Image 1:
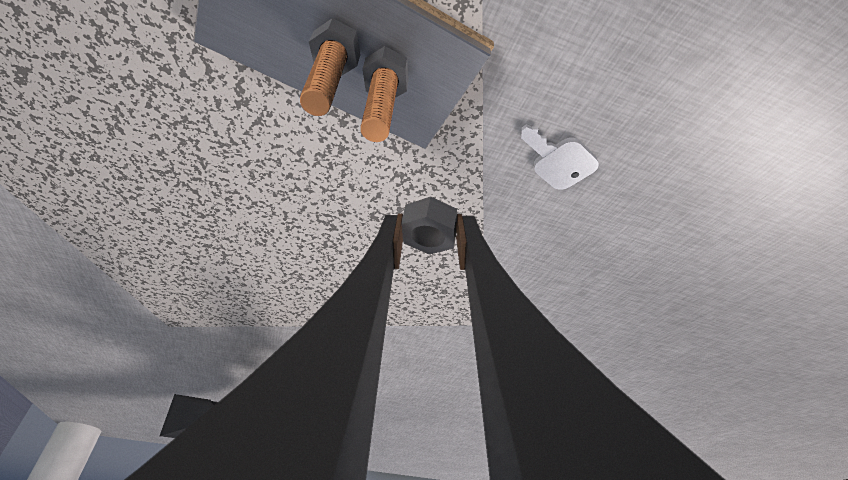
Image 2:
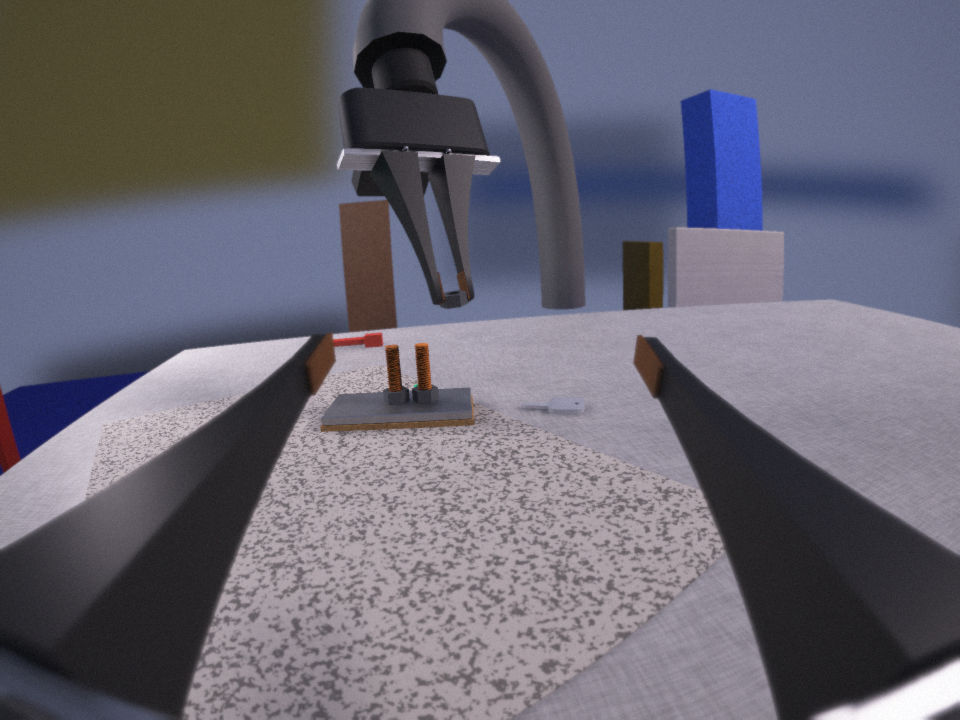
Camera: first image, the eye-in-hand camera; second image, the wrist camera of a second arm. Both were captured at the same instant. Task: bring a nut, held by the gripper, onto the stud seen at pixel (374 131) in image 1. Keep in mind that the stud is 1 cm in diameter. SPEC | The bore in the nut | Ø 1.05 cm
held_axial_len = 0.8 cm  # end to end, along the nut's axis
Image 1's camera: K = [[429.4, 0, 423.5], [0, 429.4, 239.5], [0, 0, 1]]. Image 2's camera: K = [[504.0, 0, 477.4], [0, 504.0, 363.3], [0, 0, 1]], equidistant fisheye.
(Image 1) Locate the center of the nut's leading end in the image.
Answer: (432, 215)
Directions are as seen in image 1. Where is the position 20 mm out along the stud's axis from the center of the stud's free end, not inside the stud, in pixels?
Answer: (366, 171)
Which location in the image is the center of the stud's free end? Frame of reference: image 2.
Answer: (421, 344)
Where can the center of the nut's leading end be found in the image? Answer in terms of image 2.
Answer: (454, 305)
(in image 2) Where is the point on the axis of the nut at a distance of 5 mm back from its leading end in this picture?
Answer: (453, 298)
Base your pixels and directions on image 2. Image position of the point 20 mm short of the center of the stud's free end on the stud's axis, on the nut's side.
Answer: (419, 315)
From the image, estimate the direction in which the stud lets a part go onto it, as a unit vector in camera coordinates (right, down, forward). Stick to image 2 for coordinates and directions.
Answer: [0.05, 0.97, 0.25]
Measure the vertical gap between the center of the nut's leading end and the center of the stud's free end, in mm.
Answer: 25.4
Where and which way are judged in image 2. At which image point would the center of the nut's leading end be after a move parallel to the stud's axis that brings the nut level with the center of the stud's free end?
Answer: (456, 342)
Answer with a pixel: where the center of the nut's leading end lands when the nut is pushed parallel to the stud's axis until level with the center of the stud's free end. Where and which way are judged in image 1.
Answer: (435, 162)
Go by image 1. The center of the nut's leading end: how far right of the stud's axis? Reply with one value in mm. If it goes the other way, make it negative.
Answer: 21.8
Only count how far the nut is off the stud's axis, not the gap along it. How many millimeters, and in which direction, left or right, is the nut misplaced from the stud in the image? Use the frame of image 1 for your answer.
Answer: 21.8 mm, right
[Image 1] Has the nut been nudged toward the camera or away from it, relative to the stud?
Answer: Away from it
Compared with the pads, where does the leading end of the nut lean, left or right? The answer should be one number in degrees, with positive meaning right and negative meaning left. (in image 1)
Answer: 8.4
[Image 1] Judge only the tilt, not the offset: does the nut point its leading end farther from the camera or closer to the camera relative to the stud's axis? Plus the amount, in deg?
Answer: 2.5° closer
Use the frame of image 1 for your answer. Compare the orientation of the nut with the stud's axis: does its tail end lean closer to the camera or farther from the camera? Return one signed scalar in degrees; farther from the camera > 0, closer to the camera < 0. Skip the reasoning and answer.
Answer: 2.5
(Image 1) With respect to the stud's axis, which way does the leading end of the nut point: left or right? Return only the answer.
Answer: right
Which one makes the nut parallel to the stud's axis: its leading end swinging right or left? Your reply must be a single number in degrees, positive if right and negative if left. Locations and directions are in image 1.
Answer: -5.9
